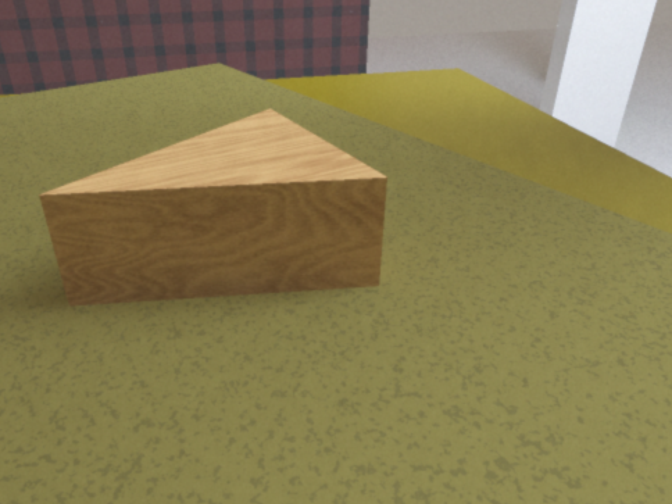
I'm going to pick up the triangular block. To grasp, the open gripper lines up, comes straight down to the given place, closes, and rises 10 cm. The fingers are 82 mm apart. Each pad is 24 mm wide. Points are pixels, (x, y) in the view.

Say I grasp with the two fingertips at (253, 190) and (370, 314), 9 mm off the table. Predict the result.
A finger hits the triangular block on the way in.
